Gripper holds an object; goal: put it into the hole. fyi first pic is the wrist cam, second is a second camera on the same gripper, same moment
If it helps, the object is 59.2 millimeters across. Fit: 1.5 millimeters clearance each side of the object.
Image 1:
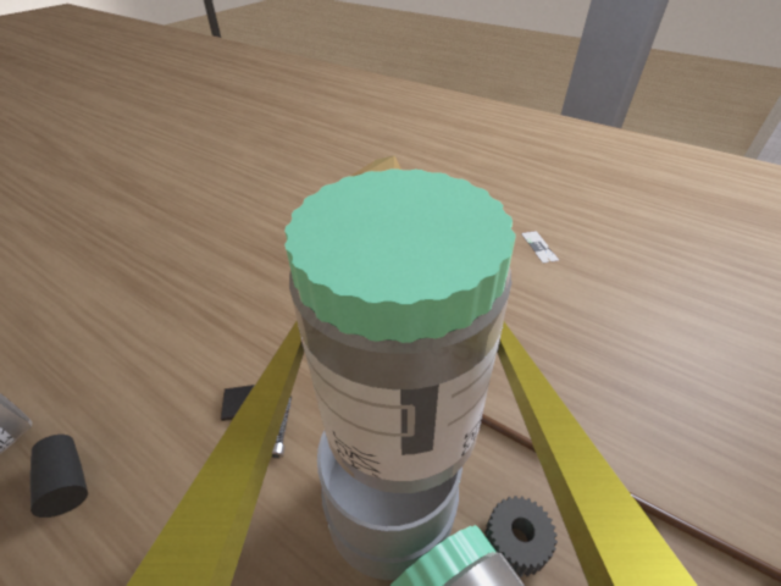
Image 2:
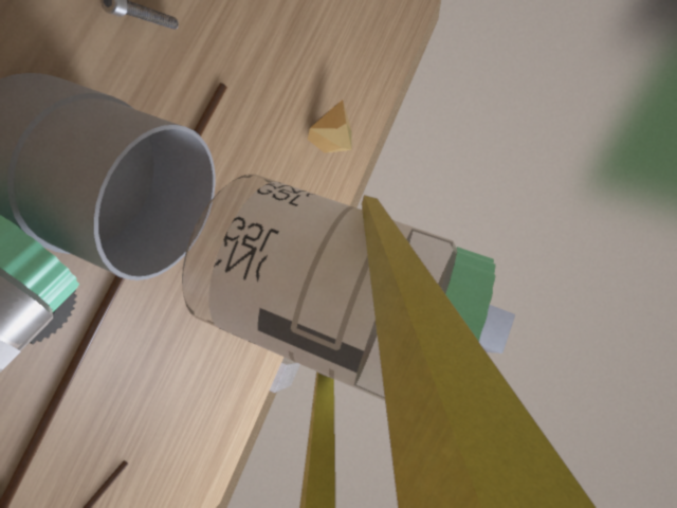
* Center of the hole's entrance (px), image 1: (390, 452)
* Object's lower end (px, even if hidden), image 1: (401, 418)
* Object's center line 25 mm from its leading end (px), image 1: (400, 381)
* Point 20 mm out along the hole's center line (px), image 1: (389, 429)
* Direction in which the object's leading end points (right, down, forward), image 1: [0.02, 0.72, 0.69]
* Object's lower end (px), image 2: (230, 246)
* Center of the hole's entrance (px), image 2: (165, 205)
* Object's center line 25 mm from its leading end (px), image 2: (287, 268)
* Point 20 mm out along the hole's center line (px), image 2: (206, 222)
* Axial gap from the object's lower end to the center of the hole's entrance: 33.6 mm
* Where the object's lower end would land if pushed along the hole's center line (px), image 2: (159, 217)
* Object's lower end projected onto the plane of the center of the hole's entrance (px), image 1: (400, 457)

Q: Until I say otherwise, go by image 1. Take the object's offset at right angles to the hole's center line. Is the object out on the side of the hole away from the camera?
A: No

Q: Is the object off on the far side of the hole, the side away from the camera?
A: No

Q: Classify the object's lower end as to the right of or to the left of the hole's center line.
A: Right

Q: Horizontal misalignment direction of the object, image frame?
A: right

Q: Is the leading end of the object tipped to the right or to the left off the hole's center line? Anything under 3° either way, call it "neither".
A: neither

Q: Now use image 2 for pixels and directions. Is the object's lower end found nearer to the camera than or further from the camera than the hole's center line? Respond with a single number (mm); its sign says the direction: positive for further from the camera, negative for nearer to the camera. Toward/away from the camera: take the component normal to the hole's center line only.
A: -0.2
